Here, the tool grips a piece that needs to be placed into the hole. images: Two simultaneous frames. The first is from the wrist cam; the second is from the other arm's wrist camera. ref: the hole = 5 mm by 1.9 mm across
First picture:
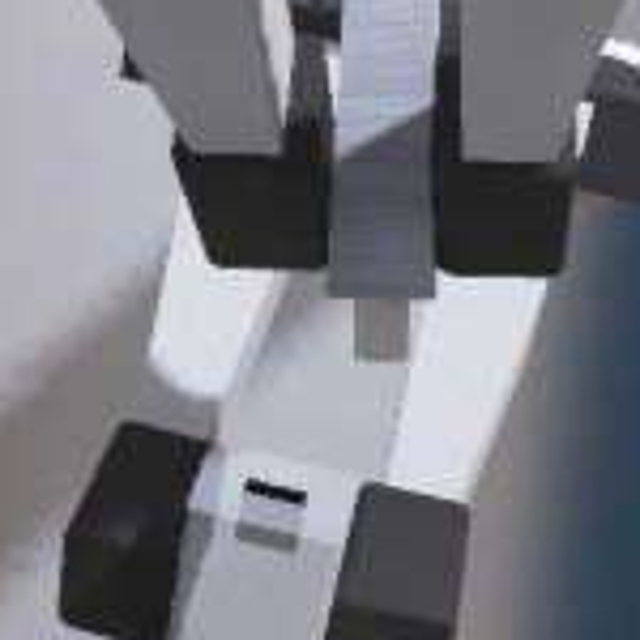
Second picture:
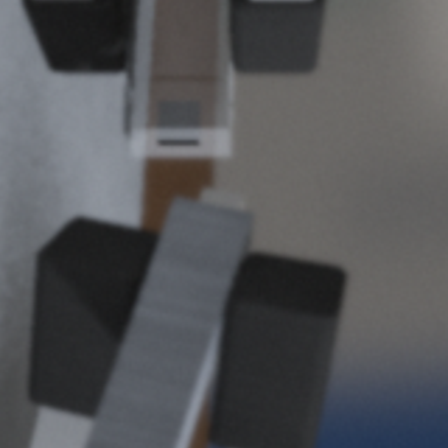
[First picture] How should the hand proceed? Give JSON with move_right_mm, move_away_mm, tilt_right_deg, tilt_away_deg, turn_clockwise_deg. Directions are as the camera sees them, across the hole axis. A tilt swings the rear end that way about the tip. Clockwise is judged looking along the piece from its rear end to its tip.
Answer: {"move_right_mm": -5.9, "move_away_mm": -7.8, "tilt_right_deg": 11, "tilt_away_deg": -29, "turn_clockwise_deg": -1}

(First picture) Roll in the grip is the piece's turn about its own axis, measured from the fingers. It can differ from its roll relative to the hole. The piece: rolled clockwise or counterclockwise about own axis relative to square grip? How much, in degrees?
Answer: Unclear from this view: somewhere between 25 degrees clockwise and 5 degrees counterclockwise. I'd look again from closer, or from another side.

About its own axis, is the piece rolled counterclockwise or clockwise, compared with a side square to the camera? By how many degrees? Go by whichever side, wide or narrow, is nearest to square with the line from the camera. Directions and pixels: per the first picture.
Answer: Unclear from this view: probably between 11 degrees clockwise and 19 degrees counterclockwise. I'd look again from closer, or from another side.
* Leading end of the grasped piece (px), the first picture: (381, 361)
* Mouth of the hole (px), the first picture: (275, 492)
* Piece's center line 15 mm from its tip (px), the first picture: (386, 174)
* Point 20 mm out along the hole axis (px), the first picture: (319, 274)
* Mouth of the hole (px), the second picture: (178, 143)
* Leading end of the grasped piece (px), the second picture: (223, 195)
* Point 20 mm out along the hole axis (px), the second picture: (173, 309)
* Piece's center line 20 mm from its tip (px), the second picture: (174, 338)
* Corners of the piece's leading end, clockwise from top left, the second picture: (204, 187), (243, 195), (243, 203), (203, 195)
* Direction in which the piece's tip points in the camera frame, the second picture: [0.20, -0.52, 0.83]
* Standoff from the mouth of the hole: 9.1 mm
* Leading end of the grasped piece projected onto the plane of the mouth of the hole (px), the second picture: (224, 117)
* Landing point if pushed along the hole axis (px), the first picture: (360, 451)

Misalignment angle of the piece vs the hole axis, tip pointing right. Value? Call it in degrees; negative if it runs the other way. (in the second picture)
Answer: 13

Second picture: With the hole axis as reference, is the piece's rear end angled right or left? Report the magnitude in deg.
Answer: Left, 13 degrees
